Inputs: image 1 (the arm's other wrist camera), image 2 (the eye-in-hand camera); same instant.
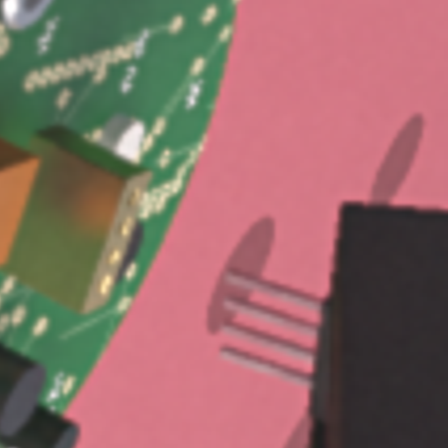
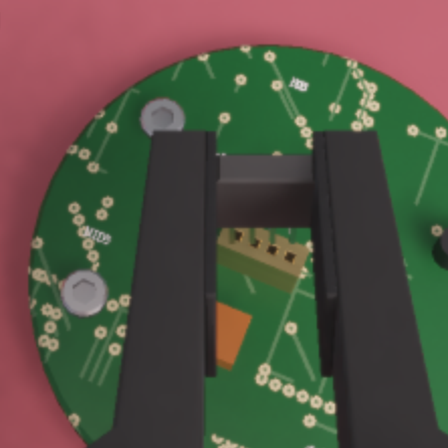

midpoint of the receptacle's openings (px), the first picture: (117, 242)
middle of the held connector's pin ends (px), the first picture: (224, 313)
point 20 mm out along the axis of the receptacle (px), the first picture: (341, 357)
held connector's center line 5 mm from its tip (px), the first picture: (286, 334)
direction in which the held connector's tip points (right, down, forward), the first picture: [-0.93, -0.28, 0.24]
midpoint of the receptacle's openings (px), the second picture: (263, 245)
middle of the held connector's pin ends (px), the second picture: (261, 241)
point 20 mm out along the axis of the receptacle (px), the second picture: (279, 198)
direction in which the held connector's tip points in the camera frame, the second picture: [0.00, 0.57, 0.82]
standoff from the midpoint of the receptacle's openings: 11.2 mm
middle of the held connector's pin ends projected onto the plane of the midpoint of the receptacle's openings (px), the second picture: (253, 265)
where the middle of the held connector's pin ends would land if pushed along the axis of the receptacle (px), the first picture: (99, 248)

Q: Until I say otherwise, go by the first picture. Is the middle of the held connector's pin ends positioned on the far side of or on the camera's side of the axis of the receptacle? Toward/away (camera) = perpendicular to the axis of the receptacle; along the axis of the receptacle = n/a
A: camera's side

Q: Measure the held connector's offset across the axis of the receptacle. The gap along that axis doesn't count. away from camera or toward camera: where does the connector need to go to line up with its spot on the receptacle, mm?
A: away from camera, 2.9 mm

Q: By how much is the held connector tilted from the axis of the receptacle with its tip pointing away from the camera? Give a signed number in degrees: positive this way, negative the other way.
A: -2

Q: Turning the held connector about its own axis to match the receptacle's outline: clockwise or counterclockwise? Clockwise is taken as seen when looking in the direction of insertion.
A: clockwise

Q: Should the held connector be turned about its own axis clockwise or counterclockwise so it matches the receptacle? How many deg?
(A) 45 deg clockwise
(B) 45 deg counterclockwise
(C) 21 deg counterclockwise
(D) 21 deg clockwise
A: D

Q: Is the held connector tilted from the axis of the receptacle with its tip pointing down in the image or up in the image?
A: down
